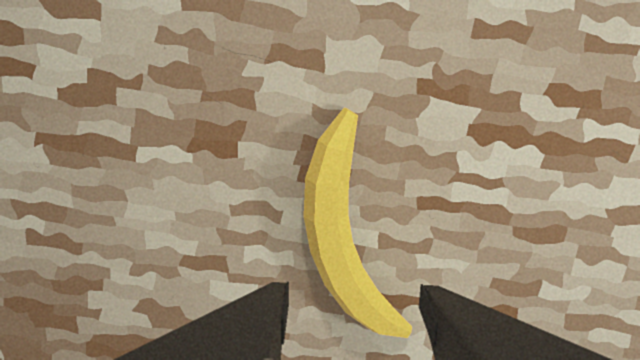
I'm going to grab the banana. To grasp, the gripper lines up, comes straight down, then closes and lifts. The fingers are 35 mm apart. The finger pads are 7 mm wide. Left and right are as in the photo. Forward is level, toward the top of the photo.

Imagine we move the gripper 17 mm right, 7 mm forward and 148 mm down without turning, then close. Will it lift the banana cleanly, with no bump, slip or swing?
No.
